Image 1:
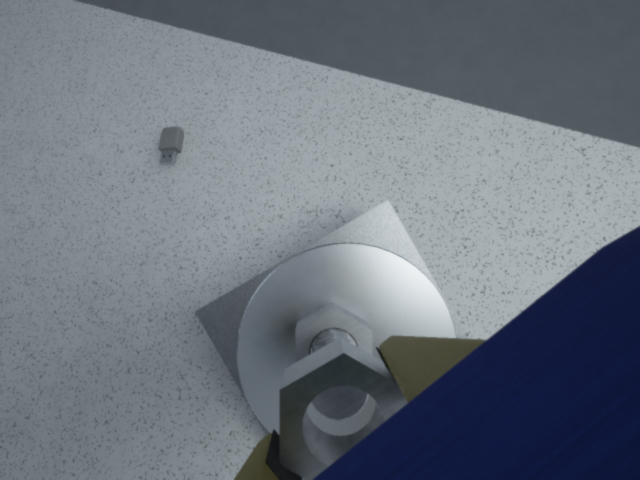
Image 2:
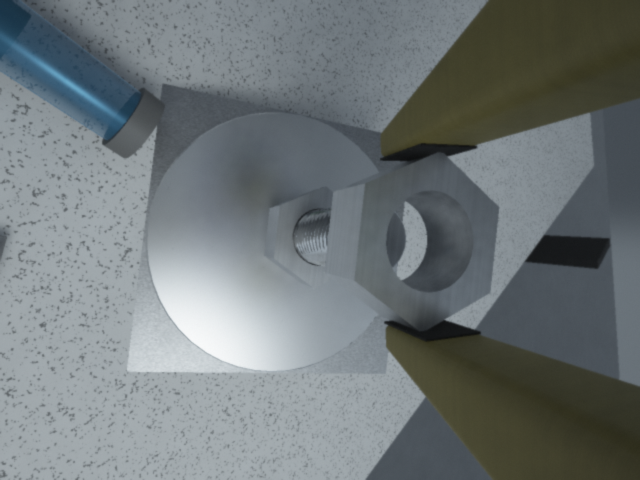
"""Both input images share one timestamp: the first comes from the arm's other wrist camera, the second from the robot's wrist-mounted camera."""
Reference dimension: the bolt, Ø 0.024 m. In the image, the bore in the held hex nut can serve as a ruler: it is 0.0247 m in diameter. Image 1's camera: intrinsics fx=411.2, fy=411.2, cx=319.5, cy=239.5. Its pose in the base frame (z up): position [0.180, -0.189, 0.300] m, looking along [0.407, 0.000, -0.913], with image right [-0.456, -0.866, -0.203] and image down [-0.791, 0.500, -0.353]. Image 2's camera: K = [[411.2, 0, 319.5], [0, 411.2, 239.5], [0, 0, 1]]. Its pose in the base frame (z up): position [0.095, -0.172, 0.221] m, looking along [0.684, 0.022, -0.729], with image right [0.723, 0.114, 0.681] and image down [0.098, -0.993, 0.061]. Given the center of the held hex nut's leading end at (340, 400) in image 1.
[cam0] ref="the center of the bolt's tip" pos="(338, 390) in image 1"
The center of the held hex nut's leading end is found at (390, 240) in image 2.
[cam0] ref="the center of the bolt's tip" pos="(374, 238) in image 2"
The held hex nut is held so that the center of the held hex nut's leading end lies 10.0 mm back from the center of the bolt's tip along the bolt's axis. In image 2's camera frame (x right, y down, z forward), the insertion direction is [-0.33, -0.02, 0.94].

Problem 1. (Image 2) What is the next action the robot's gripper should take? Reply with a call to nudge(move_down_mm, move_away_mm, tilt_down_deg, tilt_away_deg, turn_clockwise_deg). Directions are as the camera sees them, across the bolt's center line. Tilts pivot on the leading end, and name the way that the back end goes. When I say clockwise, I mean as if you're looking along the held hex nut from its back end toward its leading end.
nudge(-0.2, 0.0, 0, 0, 0)
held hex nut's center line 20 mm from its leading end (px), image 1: (343, 426)
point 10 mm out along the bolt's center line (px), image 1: (339, 400)
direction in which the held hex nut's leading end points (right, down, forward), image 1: [0.00, 0.00, 1.00]
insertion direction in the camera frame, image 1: [0.00, 0.00, 1.00]
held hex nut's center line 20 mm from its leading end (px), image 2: (430, 241)
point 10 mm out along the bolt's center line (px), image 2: (390, 239)
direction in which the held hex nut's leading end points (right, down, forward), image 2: [-0.33, -0.02, 0.94]
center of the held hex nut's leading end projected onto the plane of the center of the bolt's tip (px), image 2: (374, 239)
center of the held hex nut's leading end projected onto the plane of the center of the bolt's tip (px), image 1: (339, 389)
